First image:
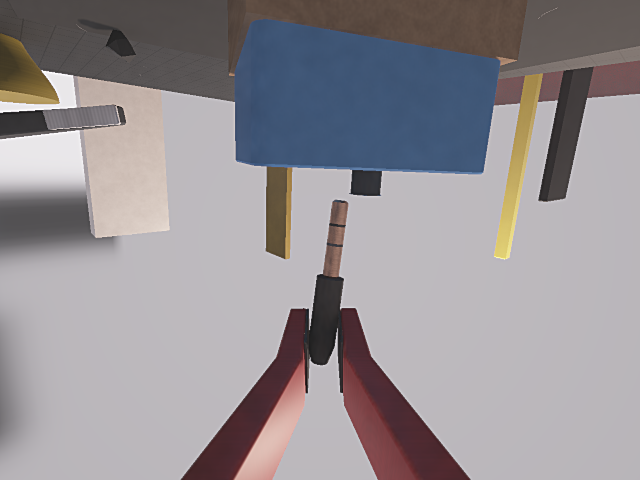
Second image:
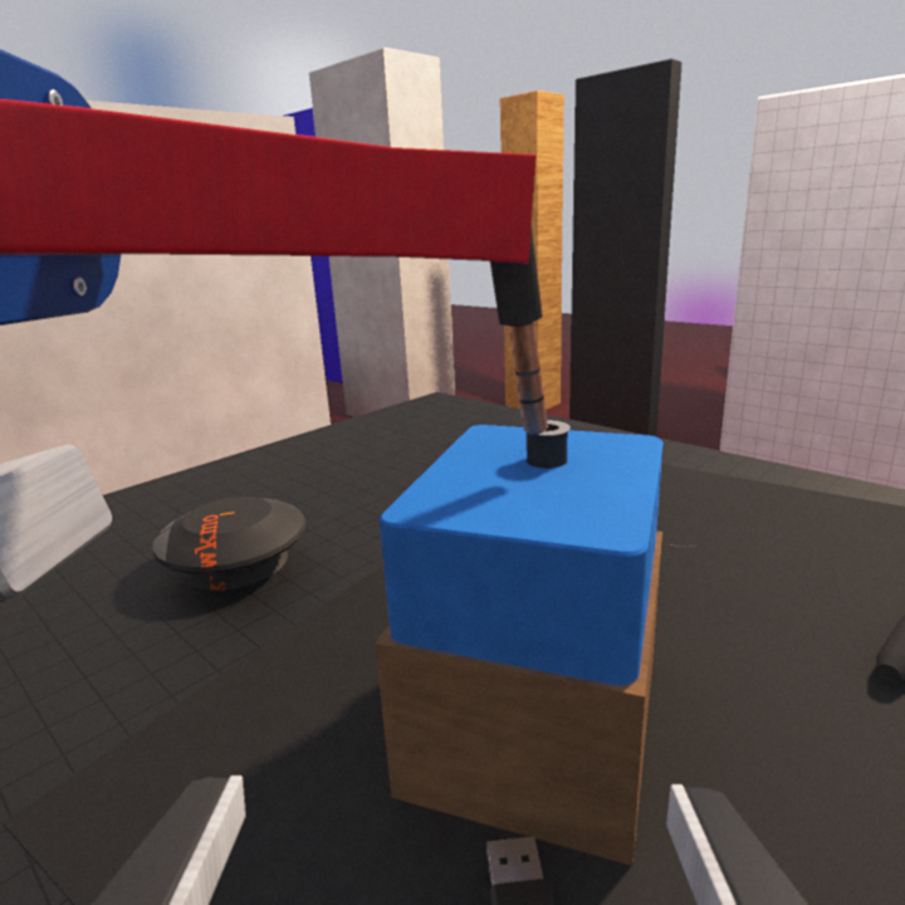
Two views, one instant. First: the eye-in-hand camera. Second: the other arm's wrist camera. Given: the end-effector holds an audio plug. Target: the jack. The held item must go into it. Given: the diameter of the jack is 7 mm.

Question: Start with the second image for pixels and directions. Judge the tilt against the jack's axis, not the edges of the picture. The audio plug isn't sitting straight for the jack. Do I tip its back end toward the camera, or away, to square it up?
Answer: Away
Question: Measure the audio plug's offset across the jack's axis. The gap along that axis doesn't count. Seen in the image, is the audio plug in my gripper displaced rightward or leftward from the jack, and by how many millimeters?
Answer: Leftward, 2.9 mm
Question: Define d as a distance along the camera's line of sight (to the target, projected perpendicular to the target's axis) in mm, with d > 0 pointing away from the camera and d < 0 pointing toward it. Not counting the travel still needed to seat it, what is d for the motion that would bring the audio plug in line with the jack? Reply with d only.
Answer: 10.0
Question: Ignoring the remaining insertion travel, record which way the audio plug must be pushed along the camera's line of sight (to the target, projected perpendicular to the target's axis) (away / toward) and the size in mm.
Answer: Away, 10.0 mm
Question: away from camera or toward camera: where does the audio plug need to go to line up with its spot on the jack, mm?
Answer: away from camera, 10.0 mm
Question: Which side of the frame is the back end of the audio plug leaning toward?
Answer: Left
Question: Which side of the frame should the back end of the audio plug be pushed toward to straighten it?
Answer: Right
